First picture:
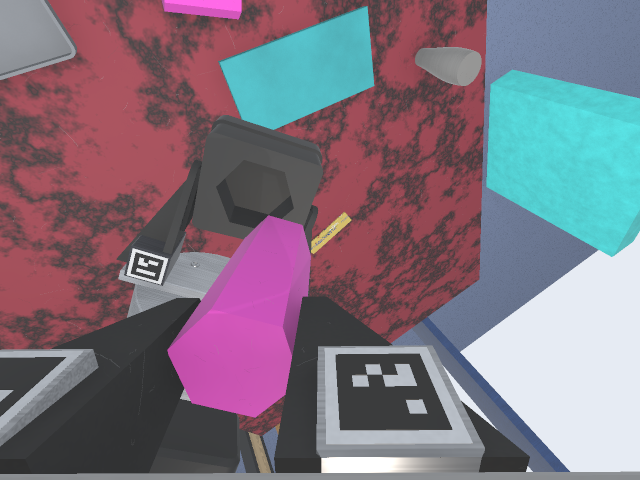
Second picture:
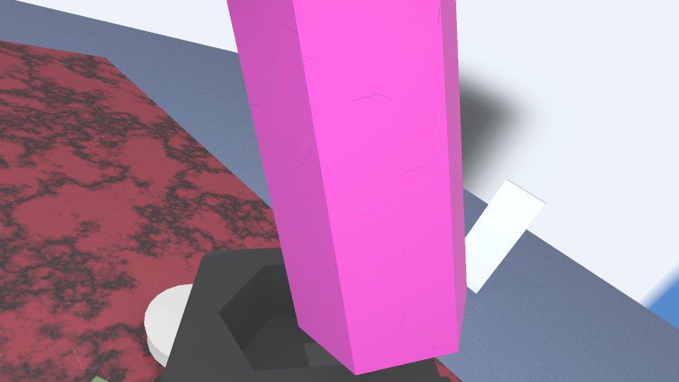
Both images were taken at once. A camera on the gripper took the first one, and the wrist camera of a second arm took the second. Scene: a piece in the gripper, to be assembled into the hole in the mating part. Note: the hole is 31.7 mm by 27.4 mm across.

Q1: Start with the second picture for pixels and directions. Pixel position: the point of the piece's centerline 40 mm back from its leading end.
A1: [350, 36]

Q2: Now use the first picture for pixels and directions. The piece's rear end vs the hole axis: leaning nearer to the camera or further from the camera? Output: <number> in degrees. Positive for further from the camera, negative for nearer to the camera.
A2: -10

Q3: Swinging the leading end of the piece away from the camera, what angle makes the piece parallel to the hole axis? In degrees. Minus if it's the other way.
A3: -10

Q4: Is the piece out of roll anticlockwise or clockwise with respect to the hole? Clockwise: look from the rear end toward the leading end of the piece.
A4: Anticlockwise

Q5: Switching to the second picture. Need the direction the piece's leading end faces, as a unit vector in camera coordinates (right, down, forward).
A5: [0.14, 0.93, 0.34]

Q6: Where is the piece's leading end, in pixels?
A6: [384, 307]

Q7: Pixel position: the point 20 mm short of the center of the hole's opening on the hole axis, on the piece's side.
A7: [298, 220]

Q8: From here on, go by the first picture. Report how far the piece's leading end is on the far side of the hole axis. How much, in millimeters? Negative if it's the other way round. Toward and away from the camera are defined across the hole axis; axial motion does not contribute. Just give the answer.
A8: 15.0

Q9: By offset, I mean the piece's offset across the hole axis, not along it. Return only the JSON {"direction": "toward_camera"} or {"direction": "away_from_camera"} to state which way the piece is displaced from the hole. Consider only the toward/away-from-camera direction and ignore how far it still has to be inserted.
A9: {"direction": "away_from_camera"}

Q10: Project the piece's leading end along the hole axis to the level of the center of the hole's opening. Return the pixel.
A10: [278, 233]

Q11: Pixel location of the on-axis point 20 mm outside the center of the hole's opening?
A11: [251, 220]

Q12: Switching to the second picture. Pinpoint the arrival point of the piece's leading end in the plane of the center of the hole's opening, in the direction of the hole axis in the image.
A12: [378, 358]

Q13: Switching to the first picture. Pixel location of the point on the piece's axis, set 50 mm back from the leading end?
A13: [252, 319]

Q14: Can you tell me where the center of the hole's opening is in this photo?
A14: [256, 197]

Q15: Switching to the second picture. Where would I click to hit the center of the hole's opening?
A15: [300, 307]

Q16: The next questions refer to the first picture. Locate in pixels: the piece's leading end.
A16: [278, 247]

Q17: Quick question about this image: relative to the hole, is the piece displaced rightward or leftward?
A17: It's displaced rightward.

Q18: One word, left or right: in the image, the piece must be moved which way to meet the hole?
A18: left

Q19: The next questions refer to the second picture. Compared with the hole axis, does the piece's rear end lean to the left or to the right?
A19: Left

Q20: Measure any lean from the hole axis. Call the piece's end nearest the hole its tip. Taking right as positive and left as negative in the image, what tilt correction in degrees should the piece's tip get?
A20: -10°
